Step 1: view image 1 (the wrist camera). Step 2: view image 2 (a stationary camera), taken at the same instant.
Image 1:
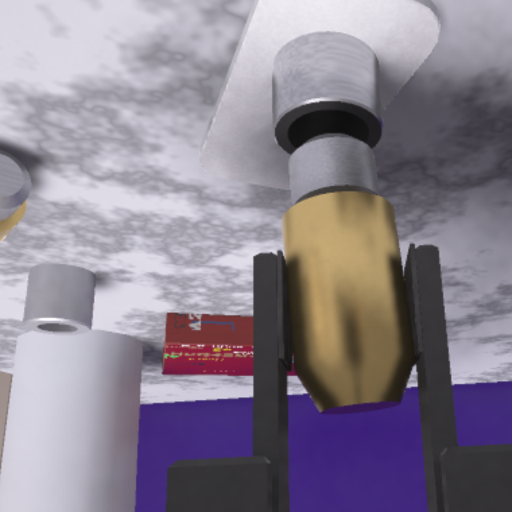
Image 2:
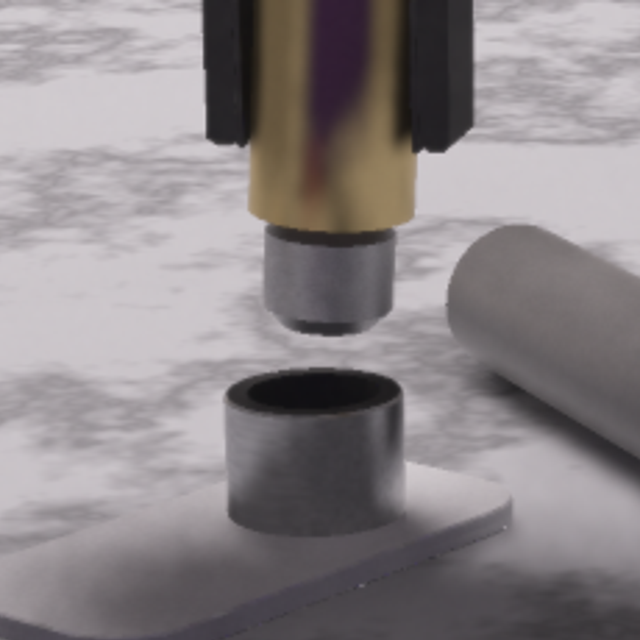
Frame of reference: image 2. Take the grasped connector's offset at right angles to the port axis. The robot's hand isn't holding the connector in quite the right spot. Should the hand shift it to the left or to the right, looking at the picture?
It should shift it to the left.

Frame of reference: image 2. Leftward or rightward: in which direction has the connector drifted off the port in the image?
Rightward

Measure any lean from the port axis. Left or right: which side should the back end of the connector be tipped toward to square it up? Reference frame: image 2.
Left

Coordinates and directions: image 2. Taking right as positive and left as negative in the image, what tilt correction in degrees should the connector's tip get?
4°

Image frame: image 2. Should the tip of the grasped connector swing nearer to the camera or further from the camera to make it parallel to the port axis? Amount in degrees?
nearer, 1°

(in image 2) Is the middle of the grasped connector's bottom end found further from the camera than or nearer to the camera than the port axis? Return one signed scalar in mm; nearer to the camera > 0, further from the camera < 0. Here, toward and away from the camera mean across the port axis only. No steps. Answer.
-5.1

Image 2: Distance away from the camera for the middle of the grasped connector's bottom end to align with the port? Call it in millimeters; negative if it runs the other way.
-5.1
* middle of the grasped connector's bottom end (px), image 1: x=330, y=150
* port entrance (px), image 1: x=328, y=134
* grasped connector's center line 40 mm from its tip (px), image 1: x=354, y=361
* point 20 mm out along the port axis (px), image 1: x=332, y=226
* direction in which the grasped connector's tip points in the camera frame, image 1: [-0.11, -0.95, 0.29]
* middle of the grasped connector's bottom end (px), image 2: x=326, y=323
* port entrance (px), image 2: x=313, y=391
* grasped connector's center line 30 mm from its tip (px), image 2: x=336, y=78
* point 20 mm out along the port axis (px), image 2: x=308, y=229
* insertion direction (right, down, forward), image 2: [0.03, 0.93, 0.38]
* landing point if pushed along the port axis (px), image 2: x=328, y=379
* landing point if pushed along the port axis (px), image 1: x=328, y=118

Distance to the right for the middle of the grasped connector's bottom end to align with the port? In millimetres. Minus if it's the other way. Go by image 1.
-0.2
